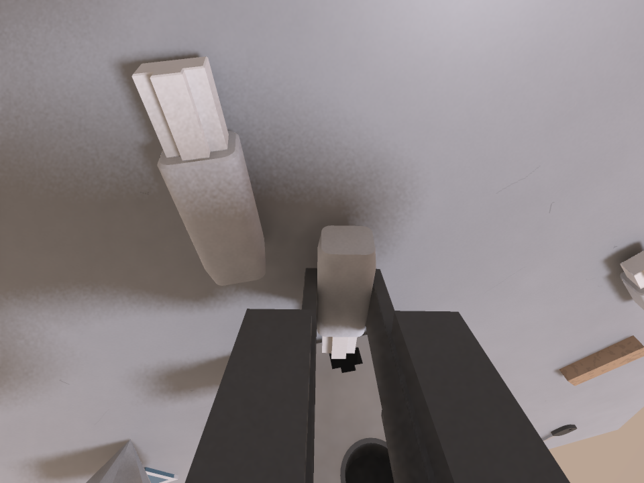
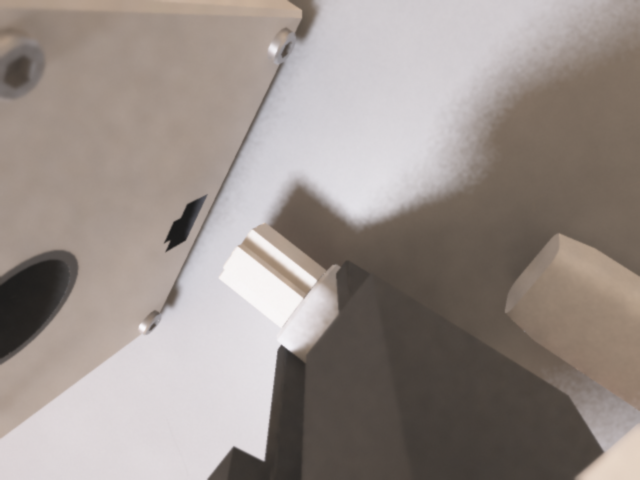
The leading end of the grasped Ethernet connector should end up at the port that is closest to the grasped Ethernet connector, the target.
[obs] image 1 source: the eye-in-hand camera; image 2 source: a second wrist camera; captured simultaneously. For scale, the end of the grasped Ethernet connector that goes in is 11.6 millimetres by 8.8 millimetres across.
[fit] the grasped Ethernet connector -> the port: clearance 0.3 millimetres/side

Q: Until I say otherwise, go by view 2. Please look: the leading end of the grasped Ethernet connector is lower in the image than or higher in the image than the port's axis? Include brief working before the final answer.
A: Tip at (241, 249), port at (186, 223)
Gap along the axis ≈ 12.2 mm
Pushed straight in, it lands at (190, 211)
Its miss has a component of 11.7 px up in the image
Scale that way ≈ 5.31 px/mm
Offset = 11.7 / 5.31 = 2.2 mm
=> higher

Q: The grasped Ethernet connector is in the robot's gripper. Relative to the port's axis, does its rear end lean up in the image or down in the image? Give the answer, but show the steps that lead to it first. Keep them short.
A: Tip at (241, 249)
20 mm back along its center line: (326, 316)
If it were straight, that would be at (328, 313)
The difference has a component of 3.7 px down in the image
At about 5.54 px/mm, that's 3.7 / 5.54 = 0.7 mm
Its rear end leans asin(0.7 / 20) = 2° that way, so its tip points up in the image
=> down

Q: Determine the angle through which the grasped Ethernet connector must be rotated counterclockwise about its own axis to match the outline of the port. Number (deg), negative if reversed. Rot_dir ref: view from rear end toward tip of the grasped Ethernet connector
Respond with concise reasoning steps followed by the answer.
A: Across its tip, its midline runs from (225, 272) to (257, 225)
Matched to the port, that would run from (227, 270) to (255, 226)
So it's rolled about 10° clockwise
=> 10

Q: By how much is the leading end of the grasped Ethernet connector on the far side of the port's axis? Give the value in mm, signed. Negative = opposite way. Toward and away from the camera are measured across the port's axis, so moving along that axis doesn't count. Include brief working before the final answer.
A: View 2: tip at (241, 249), port at (186, 223)
View 1: tip at (337, 345), port at (345, 357)
Let g be the gap along the axis, d the offset away from view 2's camera, and s the offset downward in view 2
s ≈ -2.2 mm
In view 2 it looks 10.7 mm out along the axis: 0.95 g + 0.32 d = 10.7
In view 1 it looks 4.1 mm out along the axis: 0.46 g + 0.83 d - 0.31 s = 4.1
Solving: g = 12.1 mm, d = -2.6 mm
=> -2.6

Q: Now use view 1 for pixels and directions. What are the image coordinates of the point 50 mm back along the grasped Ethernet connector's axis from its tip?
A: (347, 242)

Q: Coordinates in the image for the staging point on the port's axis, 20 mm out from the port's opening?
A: (346, 329)

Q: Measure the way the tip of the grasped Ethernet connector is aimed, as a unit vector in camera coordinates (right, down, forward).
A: [-0.02, 0.75, 0.66]

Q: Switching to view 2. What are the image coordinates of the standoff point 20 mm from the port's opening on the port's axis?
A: (269, 284)

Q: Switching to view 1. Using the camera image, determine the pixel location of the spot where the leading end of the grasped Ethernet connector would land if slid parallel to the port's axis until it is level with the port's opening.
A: (337, 361)

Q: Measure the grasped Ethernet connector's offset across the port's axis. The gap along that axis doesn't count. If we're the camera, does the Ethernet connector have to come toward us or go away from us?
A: away from us

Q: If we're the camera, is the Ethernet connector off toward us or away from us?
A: toward us

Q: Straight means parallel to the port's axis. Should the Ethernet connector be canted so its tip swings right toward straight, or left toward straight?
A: Right
